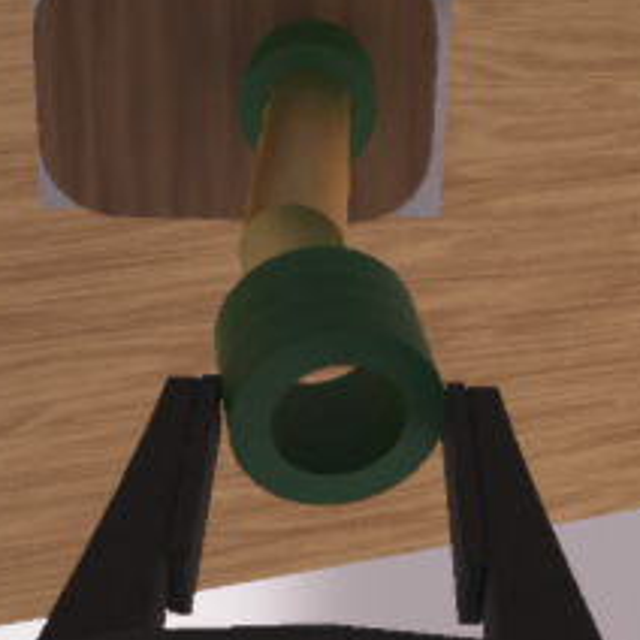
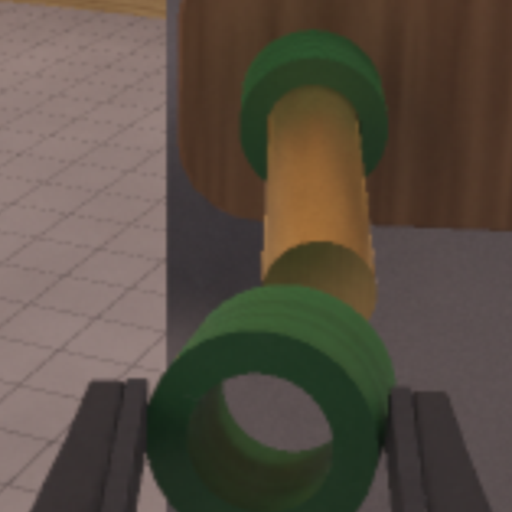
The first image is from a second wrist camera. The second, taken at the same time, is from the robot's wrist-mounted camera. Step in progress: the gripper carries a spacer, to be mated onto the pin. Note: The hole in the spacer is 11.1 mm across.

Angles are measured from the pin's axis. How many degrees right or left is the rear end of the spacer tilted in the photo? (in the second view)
10° left.
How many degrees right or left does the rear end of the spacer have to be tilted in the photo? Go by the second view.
10° right.
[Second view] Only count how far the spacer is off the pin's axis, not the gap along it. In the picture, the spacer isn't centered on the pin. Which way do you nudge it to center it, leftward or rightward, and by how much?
Rightward, 3 mm
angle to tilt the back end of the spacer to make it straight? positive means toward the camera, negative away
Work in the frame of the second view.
-9°
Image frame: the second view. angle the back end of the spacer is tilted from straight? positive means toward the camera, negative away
+9°
